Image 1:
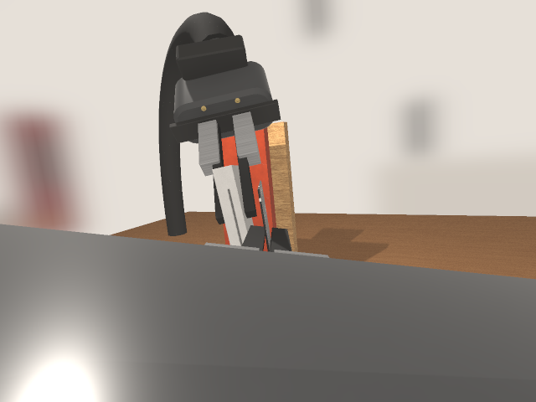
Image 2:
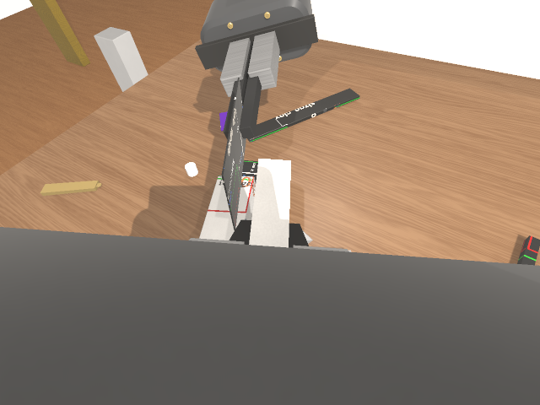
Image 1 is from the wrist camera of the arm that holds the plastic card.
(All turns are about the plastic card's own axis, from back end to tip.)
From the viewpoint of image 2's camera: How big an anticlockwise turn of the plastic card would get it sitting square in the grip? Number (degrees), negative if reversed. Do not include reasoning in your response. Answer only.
+15
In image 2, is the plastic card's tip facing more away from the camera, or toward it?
Toward
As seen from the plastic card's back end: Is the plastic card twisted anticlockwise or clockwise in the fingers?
Anticlockwise
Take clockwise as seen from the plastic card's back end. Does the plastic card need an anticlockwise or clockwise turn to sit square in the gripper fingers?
Clockwise
